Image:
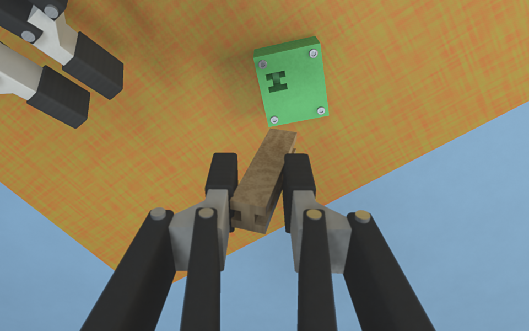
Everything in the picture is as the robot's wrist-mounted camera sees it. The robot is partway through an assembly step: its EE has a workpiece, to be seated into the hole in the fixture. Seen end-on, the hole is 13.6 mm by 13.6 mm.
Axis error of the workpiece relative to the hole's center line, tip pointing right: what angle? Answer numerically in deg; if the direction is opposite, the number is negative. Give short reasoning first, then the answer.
Tip at (282, 142)
50 mm back along its center line: (251, 209)
If it were straight, that would be at (289, 205)
The difference has a component of 38.4 px left
At about 2.69 px/mm, that's 38.4 / 2.69 = 14.3 mm
Its tail end leans asin(14.3 / 50) = 17° that way, so its tip points right
=> 17
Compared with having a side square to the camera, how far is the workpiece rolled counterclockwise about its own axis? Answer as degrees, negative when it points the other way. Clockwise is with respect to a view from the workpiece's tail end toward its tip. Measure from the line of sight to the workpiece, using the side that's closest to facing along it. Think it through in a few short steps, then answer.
Across its tip, its midline runs from (269, 140) to (296, 144)
Square to the camera, that would run from (270, 136) to (295, 147)
So it's rolled about 19° counterclockwise
=> 19
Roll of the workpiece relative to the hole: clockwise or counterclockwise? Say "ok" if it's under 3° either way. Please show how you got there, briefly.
Across its tip, its midline runs from (269, 140) to (296, 144)
Matched to the hole, that would run from (270, 142) to (296, 141)
So it's rolled about 13° clockwise
=> clockwise
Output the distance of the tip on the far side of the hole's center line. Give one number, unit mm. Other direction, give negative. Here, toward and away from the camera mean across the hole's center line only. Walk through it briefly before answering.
Tip at (282, 142), hole at (276, 82)
Gap along the axis ≈ 88.5 mm
Pushed straight in, it lands at (276, 84)
Its miss has a component of 2.7 px away from the camera
Scale that way ≈ 1.37 px/mm
Offset = 2.7 / 1.37 = 2.0 mm
=> 2.0
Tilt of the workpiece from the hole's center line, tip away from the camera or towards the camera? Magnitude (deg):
towards, 2°
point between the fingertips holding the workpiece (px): (260, 174)
